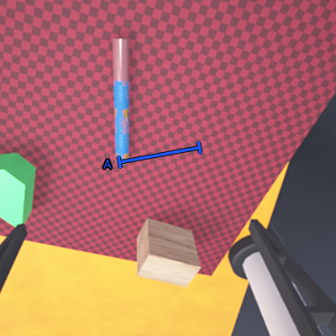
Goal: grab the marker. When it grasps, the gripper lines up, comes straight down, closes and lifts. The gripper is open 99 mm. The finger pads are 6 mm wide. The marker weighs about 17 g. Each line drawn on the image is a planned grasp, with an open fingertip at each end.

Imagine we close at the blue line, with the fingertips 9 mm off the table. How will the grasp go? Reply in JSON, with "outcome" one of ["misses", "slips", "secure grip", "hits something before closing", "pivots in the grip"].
{"outcome": "hits something before closing"}
